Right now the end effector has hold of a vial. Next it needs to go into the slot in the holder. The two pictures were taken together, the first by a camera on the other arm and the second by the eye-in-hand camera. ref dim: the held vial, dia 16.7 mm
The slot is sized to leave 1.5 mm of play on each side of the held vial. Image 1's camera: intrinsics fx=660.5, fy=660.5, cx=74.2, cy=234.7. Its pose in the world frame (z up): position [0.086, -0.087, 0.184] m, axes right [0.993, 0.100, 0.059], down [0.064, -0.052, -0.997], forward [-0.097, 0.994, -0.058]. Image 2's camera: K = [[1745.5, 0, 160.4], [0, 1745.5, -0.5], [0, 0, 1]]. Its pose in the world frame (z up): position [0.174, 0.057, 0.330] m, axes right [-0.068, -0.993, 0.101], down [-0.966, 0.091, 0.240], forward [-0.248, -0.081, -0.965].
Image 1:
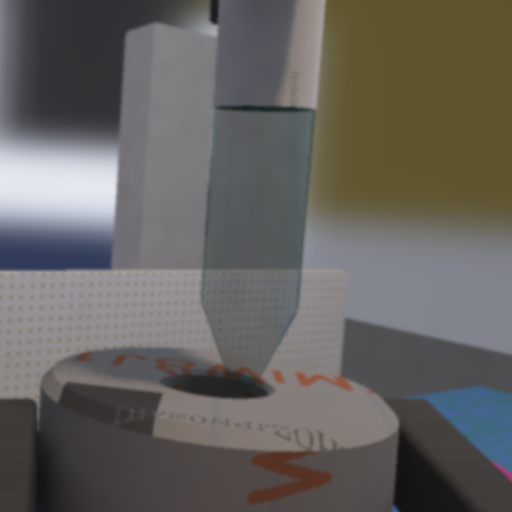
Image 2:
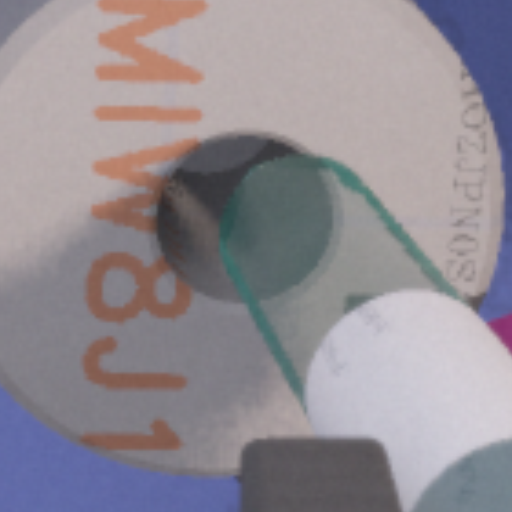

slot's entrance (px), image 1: (213, 382)
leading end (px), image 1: (242, 386)
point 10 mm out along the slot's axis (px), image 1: (217, 328)
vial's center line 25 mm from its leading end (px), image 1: (252, 248)
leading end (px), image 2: (263, 181)
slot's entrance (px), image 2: (245, 223)
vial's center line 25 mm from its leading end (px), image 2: (325, 271)
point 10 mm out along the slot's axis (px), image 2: (256, 258)
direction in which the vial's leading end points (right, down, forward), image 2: [-0.18, -0.25, 0.95]
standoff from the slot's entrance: 0.3 mm
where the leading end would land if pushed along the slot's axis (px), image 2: (263, 180)
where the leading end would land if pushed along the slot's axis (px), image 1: (242, 387)

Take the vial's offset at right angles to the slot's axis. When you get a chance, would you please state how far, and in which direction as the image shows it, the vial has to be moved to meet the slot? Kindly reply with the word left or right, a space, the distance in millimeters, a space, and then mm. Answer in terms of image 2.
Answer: left 3.4 mm

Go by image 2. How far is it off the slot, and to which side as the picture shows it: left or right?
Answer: 3.4 mm to the right

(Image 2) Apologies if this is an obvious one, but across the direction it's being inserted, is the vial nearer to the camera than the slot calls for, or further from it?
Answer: nearer

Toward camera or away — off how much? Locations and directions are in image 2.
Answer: 4.2 mm toward the camera.

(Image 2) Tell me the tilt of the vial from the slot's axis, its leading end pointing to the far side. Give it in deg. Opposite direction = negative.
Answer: -2

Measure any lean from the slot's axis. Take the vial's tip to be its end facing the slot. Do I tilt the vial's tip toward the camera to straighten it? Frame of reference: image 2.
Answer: No.

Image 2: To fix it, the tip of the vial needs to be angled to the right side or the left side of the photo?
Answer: It needs to be angled to the right side.
